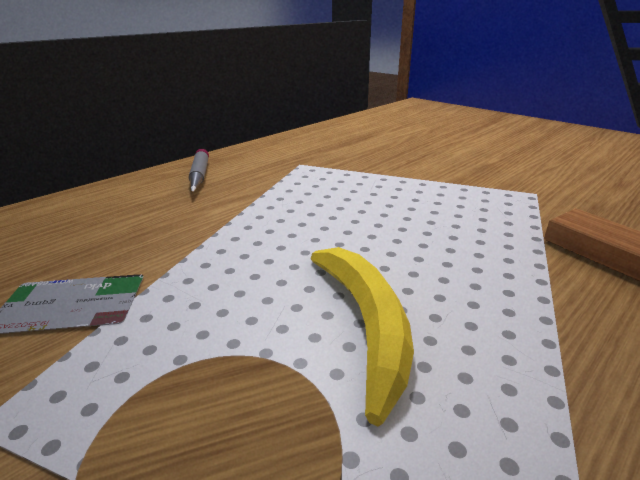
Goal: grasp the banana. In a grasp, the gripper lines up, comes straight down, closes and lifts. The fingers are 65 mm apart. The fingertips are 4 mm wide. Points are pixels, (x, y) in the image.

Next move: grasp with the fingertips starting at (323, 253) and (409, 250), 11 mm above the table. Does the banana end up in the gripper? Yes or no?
No
